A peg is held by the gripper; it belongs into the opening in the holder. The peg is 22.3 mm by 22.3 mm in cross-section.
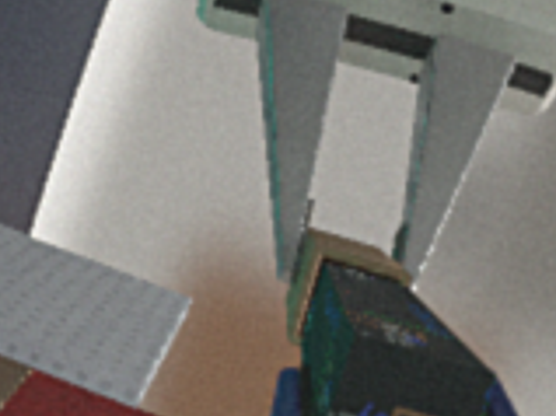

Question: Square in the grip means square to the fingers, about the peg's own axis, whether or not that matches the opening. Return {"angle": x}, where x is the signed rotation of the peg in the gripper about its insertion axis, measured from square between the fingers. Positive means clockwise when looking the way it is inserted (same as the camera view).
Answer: {"angle": 16}
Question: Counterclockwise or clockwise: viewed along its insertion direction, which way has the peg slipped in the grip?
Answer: It has slipped clockwise in the grip.
